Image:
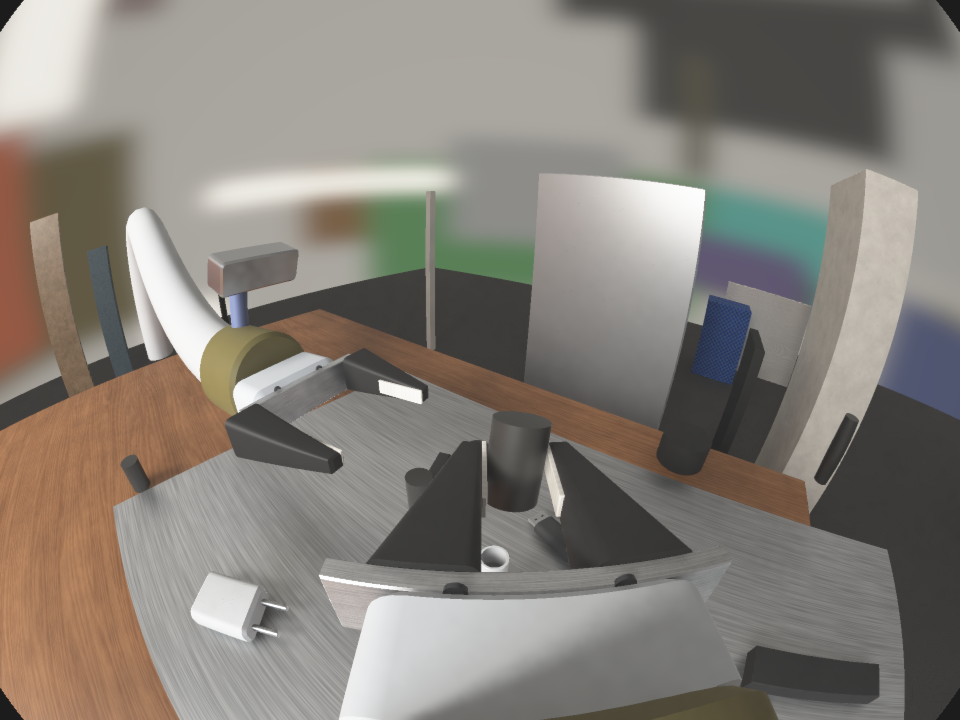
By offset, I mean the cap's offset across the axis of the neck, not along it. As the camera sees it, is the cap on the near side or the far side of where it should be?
the near side

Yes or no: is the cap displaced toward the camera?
Yes

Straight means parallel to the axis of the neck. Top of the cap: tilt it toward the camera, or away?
Toward

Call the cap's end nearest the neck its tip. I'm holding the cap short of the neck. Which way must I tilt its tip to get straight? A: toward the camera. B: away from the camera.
B

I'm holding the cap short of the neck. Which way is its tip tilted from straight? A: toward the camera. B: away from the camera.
A

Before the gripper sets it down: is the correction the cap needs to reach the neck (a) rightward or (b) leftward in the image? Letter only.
b

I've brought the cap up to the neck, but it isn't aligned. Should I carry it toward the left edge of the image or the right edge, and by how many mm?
The left edge, 3.3 mm

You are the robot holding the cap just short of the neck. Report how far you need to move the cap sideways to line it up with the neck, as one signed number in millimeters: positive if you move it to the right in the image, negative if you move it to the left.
-3.3 mm

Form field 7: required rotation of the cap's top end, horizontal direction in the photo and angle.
Left, 2.8°

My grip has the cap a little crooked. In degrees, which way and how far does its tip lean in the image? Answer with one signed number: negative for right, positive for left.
2.8°
